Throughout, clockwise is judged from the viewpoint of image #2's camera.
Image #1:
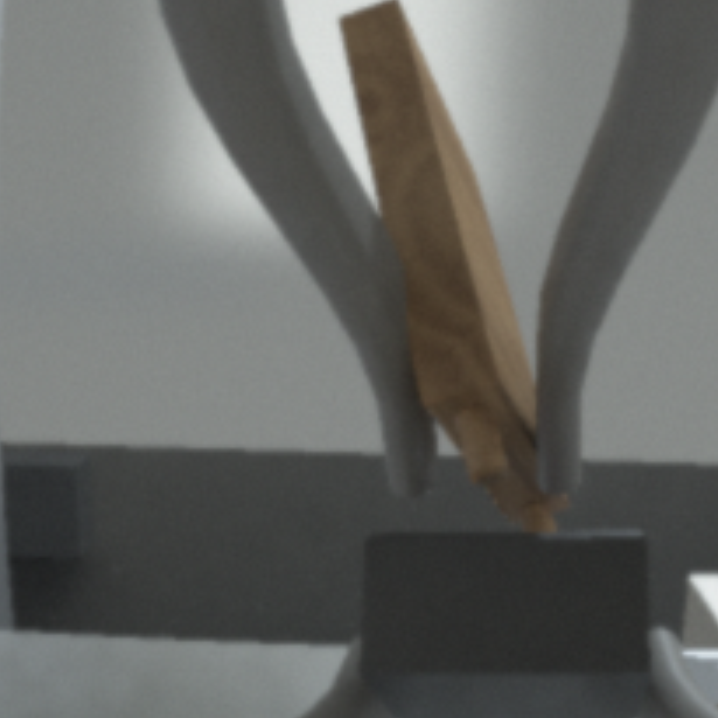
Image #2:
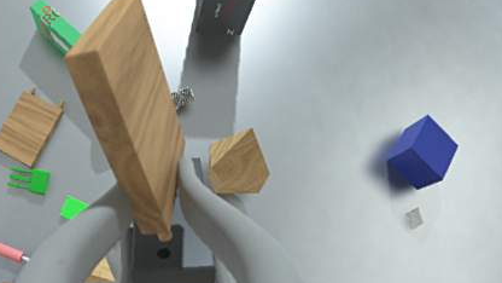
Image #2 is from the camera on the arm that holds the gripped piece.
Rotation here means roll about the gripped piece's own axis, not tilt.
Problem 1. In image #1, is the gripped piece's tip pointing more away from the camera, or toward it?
toward

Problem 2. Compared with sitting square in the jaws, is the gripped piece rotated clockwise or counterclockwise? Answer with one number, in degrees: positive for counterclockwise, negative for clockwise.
-10
